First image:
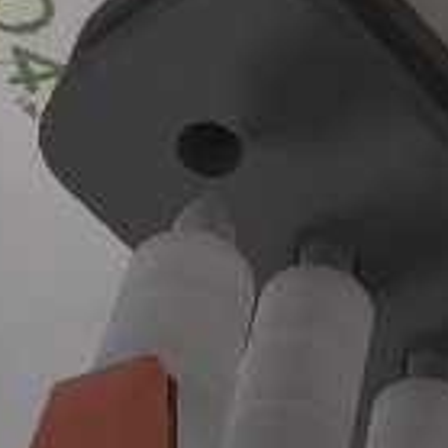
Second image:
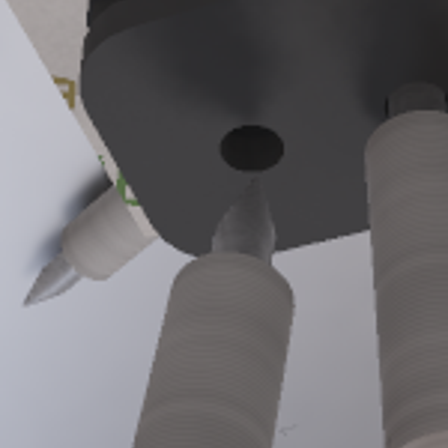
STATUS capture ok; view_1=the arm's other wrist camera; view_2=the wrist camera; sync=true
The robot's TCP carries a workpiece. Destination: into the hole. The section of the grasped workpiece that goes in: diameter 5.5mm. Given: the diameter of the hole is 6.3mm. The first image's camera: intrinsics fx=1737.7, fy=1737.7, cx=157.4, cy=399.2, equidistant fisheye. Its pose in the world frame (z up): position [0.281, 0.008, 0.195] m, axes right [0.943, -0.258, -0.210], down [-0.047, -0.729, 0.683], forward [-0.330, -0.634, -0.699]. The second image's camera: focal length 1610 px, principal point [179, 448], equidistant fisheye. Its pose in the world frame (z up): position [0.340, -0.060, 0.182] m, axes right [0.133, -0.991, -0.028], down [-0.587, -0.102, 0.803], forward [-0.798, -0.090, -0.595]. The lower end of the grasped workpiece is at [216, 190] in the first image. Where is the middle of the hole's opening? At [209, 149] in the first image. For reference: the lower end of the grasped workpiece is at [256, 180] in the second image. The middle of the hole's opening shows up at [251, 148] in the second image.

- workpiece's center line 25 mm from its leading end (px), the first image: [175, 339]
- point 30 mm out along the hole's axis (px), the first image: [138, 365]
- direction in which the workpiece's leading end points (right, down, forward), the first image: [0.16, -0.57, 0.81]
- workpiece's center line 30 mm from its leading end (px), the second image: [211, 405]
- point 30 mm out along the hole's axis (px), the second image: [252, 388]
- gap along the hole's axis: 6.4 mm
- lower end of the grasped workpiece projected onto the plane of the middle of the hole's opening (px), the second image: [256, 134]
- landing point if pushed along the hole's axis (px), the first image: [229, 149]
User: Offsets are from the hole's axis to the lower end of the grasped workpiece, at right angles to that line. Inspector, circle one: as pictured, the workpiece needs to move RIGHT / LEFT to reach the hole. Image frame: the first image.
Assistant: Left
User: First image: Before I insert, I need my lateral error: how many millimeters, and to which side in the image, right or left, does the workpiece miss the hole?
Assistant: 1.7 mm, right
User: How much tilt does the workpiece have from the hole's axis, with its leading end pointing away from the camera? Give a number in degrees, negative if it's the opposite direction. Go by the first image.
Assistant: 10
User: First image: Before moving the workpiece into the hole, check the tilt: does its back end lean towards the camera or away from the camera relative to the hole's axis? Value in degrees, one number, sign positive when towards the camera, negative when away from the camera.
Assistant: 10
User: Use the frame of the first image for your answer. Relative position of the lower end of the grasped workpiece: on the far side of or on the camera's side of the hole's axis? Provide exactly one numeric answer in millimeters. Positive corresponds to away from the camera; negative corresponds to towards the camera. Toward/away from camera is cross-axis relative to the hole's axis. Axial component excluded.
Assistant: -0.8
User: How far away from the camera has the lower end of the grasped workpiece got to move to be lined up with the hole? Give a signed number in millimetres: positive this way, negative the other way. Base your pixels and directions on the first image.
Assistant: 0.8
